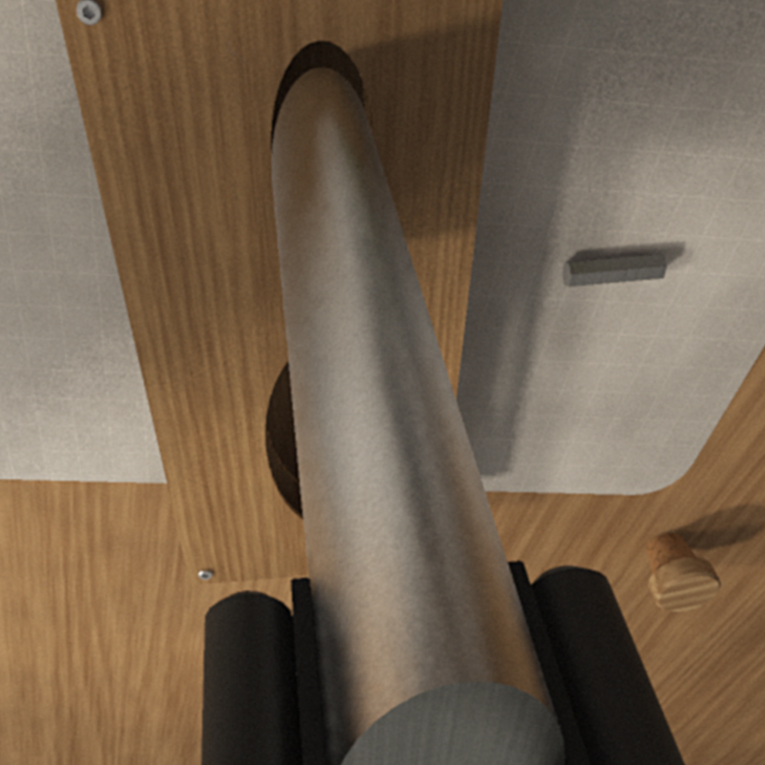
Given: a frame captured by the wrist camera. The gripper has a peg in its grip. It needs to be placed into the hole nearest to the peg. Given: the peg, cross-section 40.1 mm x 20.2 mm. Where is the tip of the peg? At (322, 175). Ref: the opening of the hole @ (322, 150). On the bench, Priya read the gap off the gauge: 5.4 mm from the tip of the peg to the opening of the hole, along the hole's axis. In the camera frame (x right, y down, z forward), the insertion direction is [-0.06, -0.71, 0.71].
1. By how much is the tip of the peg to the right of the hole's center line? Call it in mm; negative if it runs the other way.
-0.9
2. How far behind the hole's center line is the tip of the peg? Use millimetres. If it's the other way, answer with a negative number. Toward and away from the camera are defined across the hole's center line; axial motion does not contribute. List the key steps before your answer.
Tip at (322, 175), hole at (322, 150)
Gap along the axis ≈ 5.4 mm
Pushed straight in, it lands at (320, 163)
Its miss has a component of 12.5 px away from the viewer
Scale that way ≈ 4.87 px/mm
Offset = 12.5 / 4.87 = 2.6 mm
=> 2.6
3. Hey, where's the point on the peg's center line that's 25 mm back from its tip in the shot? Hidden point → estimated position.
(335, 238)
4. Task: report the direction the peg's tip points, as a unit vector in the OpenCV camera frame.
[-0.07, -0.71, 0.71]
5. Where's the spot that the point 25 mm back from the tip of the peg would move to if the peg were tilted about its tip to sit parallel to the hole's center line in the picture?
(334, 238)
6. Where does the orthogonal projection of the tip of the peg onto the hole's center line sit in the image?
(324, 161)
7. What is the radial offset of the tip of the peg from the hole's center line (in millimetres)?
2.7 mm
